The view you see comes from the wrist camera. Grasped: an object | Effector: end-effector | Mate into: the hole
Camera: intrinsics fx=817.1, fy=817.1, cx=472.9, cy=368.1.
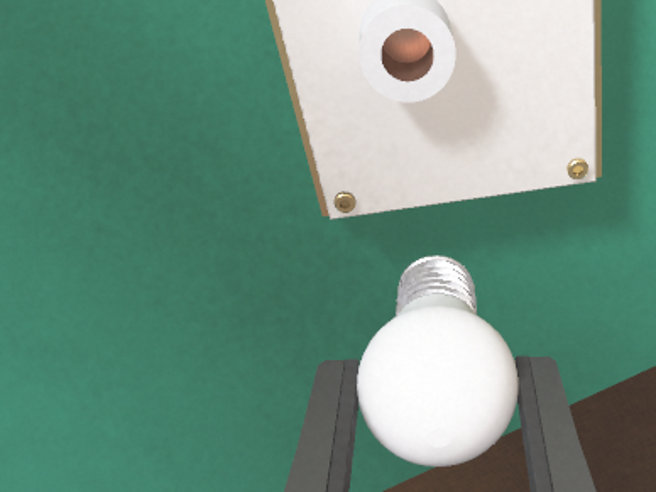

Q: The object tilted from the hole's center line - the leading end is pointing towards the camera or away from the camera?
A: Away
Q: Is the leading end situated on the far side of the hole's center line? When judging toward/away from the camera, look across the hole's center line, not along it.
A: Yes
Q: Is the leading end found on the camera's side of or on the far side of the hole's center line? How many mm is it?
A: Far side, 2.7 mm
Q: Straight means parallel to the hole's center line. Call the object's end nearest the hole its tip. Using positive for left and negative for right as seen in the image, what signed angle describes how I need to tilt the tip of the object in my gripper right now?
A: 2.3°
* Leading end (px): [436, 287]
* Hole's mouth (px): [407, 55]
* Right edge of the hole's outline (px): [434, 53]
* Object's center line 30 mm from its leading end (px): [438, 409]
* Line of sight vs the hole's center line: 20.2°
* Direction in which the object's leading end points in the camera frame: [-0.05, -0.59, 0.81]
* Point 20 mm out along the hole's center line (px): [410, 89]
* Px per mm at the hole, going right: 4.3
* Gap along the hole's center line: 90.4 mm
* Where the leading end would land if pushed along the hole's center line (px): [414, 66]
